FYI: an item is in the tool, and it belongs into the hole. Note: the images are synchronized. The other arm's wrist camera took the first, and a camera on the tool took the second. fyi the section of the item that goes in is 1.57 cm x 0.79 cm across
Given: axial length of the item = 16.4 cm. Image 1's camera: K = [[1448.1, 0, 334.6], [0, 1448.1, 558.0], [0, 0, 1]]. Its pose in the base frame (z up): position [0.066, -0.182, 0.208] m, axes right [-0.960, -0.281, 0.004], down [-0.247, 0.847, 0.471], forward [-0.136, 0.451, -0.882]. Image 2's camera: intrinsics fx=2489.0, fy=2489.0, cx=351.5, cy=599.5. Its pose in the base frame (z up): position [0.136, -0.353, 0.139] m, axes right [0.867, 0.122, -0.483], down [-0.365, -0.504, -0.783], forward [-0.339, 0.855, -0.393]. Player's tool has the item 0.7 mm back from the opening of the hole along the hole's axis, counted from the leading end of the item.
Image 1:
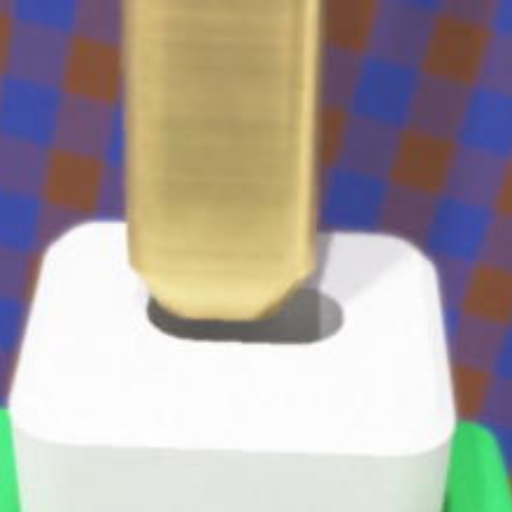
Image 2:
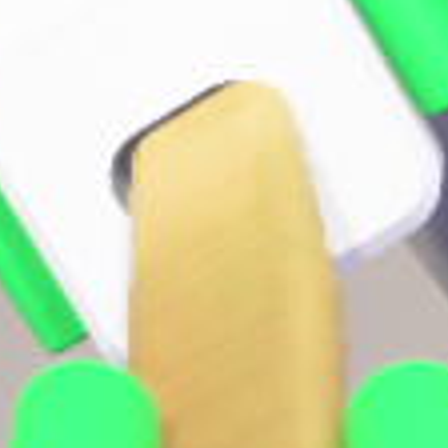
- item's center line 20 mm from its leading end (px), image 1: (223, 65)
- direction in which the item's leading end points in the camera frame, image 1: [-0.05, 0.87, 0.48]
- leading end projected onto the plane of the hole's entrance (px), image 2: (213, 136)
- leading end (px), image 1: (220, 309)
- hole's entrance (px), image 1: (246, 313)
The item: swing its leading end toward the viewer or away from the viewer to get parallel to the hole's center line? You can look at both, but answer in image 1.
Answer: away
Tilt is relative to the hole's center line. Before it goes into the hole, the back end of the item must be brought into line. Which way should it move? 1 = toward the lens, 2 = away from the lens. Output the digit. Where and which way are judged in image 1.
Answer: 1
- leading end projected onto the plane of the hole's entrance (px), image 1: (220, 316)
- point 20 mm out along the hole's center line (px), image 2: (170, 163)
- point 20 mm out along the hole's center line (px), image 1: (250, 90)
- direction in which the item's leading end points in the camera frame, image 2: [-0.08, -0.40, 0.92]
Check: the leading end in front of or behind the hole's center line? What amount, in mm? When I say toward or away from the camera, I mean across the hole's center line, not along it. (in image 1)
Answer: in front, 0.6 mm
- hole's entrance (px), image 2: (196, 155)
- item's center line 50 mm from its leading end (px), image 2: (230, 293)
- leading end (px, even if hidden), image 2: (212, 136)
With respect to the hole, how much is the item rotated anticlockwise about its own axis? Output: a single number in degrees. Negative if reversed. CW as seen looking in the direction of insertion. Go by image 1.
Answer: 0
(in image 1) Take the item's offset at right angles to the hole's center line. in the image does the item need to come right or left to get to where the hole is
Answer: right
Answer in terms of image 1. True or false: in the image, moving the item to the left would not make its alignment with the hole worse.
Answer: False
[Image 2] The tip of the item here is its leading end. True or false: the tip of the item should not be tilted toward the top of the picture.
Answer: True
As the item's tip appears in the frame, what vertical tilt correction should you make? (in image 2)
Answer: Tip tilted down
